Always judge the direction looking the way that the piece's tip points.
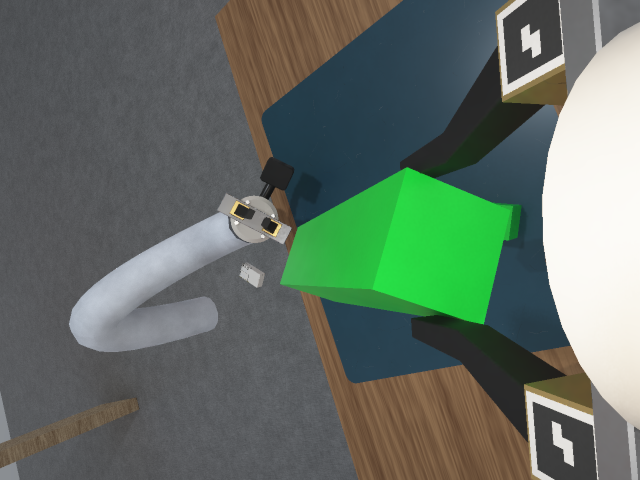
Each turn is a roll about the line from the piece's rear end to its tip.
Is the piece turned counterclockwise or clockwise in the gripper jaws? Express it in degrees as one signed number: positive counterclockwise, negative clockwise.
-22
